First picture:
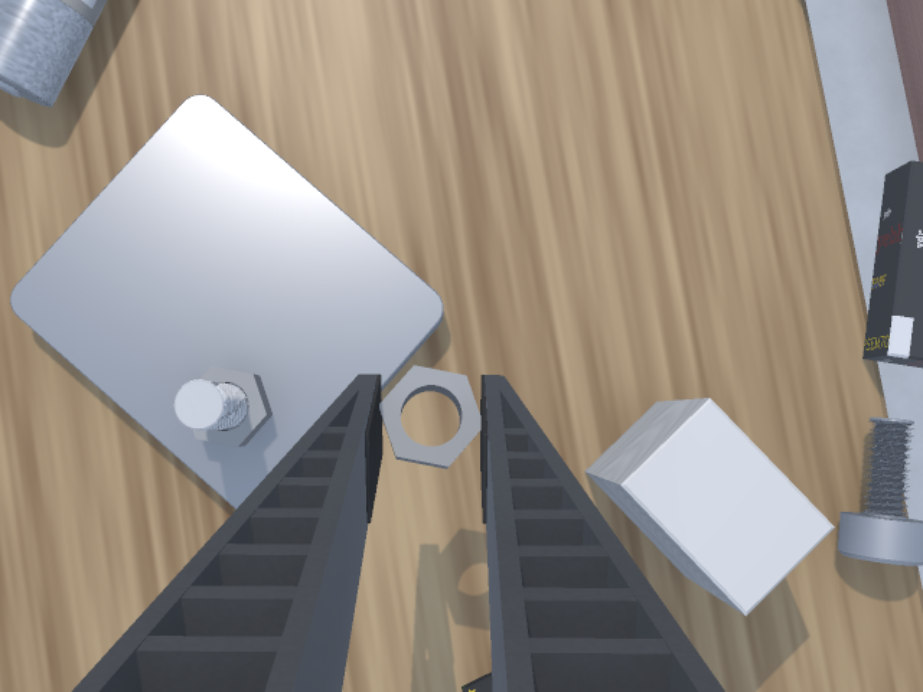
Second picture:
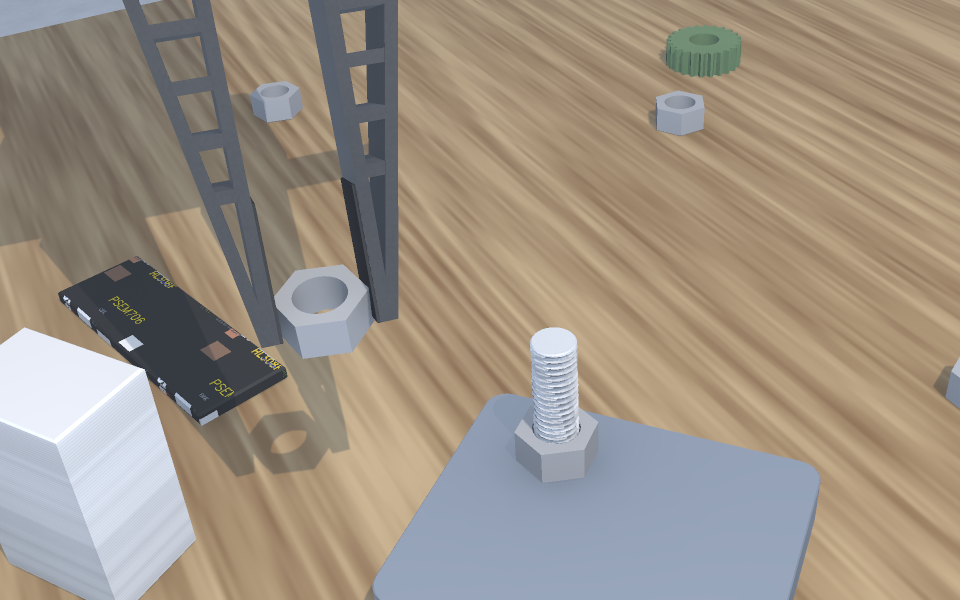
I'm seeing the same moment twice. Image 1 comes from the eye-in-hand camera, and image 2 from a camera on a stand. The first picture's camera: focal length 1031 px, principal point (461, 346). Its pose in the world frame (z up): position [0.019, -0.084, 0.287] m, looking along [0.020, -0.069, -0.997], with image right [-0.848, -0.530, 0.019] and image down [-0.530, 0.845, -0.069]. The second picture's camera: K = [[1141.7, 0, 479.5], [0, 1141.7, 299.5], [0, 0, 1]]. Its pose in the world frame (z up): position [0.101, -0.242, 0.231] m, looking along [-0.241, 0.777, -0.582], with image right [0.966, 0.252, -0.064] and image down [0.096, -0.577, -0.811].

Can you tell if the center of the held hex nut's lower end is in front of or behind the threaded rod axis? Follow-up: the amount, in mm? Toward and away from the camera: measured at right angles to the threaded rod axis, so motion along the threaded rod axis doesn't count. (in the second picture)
6.7 mm in front
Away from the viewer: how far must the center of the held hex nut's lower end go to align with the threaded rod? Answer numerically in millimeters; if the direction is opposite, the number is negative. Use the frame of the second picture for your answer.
6.7
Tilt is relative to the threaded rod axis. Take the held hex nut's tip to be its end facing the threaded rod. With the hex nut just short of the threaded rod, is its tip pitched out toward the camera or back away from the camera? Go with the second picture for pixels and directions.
Back away from the camera
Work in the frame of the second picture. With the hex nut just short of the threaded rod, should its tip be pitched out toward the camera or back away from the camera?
Out toward the camera
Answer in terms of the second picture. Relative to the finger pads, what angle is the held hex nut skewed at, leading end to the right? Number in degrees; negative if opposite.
3
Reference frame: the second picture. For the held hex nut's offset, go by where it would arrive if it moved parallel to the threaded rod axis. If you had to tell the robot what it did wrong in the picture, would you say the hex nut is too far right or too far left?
I'd say it's too far left.
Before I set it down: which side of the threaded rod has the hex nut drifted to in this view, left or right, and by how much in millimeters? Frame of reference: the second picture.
Left, 44.4 millimeters
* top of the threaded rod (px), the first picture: (198, 404)
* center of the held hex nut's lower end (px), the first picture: (430, 420)
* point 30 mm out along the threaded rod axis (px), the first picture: (155, 402)
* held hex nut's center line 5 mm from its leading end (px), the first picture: (430, 417)
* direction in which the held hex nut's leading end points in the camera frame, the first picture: [-0.06, 0.17, 0.98]
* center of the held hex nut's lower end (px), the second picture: (327, 327)
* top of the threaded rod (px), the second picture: (553, 340)
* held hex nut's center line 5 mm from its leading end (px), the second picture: (322, 308)
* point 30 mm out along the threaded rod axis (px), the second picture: (549, 215)
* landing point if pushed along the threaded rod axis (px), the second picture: (337, 384)
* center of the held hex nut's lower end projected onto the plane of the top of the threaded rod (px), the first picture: (430, 420)
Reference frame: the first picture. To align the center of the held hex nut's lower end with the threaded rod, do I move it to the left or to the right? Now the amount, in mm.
44.8 mm left
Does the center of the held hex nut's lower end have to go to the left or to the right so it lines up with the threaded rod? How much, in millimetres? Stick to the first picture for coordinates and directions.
44.8 mm left
